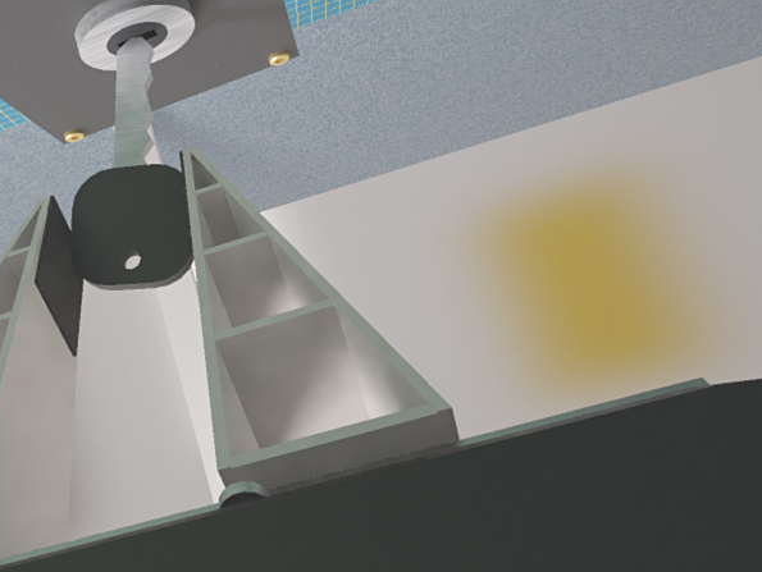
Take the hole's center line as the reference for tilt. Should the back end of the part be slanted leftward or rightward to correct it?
It should be slanted rightward.
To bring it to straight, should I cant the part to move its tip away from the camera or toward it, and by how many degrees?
Tip toward the camera, 8.0°
